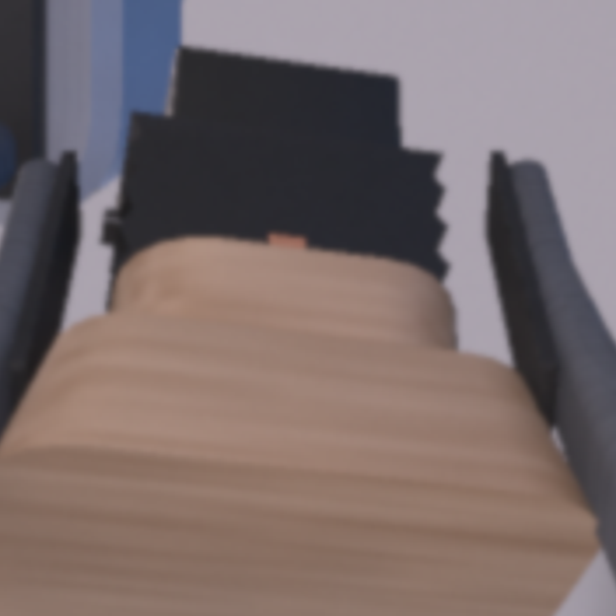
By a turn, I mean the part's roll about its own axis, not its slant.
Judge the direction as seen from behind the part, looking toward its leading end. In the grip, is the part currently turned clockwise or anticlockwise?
Clockwise
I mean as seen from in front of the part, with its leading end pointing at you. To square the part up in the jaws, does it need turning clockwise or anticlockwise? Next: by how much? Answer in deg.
Clockwise, 10 degrees
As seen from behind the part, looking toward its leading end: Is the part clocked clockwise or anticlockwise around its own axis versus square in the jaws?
Clockwise
